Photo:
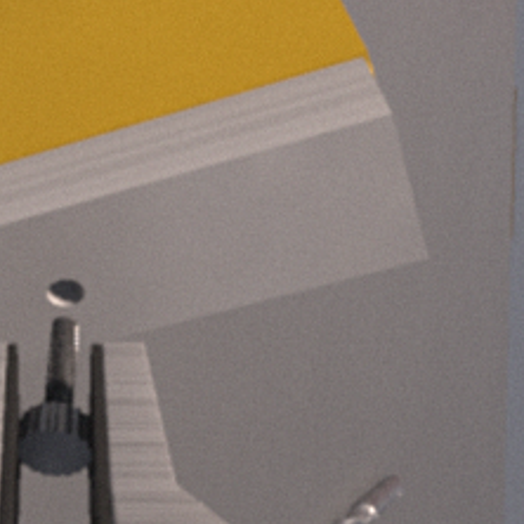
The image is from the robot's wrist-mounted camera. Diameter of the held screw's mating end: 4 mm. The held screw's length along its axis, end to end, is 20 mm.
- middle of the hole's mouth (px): [66, 292]
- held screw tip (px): [65, 324]
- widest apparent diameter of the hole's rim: 38 px
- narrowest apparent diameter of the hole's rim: 26 px
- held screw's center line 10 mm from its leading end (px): [60, 385]
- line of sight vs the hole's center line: 48 degrees
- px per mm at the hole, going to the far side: 4.9
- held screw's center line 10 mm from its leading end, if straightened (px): [66, 386]
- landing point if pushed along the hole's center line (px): [65, 303]

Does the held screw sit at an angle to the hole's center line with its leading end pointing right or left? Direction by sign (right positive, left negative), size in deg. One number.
5

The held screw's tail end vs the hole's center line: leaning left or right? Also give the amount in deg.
5 degrees left

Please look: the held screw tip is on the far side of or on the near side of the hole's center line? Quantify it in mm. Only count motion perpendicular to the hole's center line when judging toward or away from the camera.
2 mm to the far side

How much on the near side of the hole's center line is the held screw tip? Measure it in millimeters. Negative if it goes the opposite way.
-2
